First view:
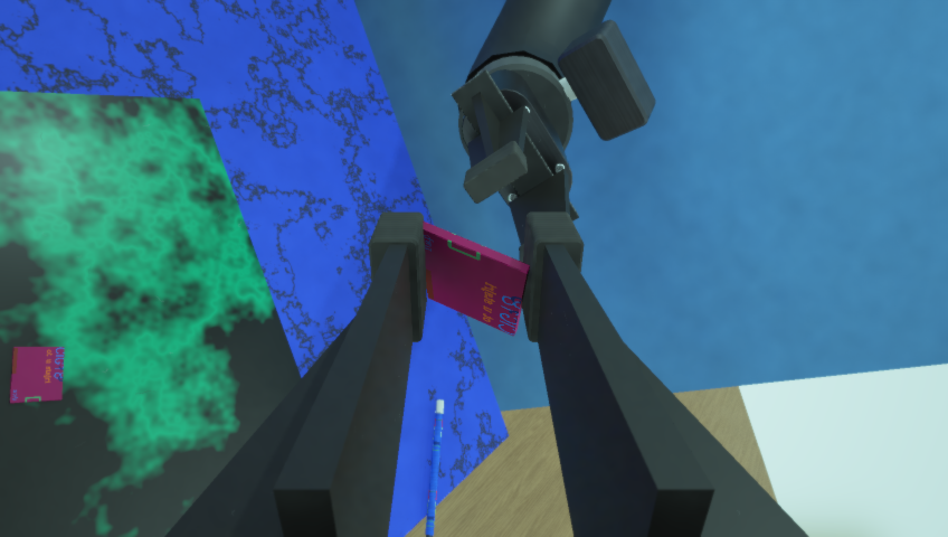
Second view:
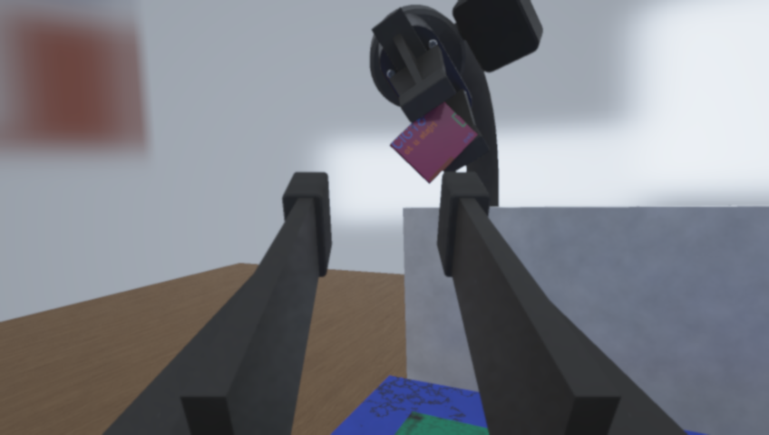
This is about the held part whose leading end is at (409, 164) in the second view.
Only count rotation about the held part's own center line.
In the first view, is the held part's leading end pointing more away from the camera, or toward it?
away
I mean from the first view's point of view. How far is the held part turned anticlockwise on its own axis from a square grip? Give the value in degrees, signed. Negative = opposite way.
-26
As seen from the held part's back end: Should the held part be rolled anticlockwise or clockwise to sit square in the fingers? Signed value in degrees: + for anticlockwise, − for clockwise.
+26
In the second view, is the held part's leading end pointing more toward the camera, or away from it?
toward
